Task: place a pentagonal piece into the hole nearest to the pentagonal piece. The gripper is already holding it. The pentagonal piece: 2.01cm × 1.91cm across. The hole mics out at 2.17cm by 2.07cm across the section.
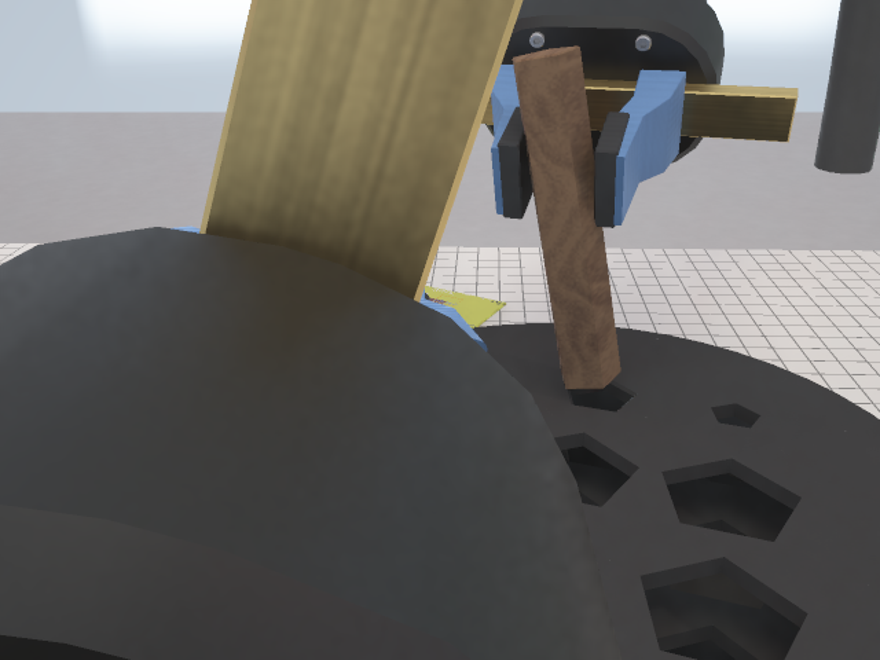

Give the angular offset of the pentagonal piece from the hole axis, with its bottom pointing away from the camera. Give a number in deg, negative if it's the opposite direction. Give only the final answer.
-1
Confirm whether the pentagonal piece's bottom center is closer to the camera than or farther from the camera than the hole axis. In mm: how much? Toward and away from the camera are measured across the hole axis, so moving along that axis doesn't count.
0 mm
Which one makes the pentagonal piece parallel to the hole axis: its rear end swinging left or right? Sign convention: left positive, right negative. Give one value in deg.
-11
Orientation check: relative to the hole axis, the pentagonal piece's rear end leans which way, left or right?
left
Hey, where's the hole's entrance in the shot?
x=599, y=393
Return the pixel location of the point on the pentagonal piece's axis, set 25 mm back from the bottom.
x=579, y=308
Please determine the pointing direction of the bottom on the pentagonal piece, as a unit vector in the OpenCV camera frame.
[0.19, 0.91, 0.37]
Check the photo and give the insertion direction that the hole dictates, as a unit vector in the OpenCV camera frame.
[0.01, 0.91, 0.43]
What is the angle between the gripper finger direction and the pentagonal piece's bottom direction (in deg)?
72
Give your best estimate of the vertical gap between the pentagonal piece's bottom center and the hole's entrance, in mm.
6
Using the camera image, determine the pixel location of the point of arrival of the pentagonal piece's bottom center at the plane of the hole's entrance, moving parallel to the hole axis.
x=588, y=392
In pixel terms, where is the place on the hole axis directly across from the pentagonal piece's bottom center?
x=600, y=378
